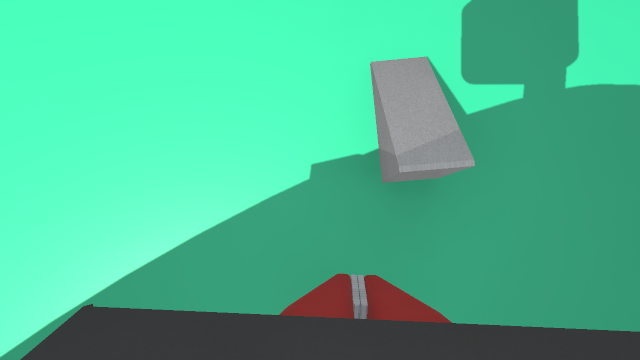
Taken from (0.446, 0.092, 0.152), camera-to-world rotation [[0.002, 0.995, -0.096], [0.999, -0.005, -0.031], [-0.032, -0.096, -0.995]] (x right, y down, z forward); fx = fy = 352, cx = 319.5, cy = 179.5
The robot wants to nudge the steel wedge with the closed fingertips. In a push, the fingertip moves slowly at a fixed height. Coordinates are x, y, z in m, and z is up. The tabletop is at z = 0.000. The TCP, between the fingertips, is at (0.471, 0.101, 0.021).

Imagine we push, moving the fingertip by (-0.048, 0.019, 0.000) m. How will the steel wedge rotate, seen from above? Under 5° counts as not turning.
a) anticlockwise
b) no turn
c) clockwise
b

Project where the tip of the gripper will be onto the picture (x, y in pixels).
(406, 154)

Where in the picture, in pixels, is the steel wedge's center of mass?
(412, 130)
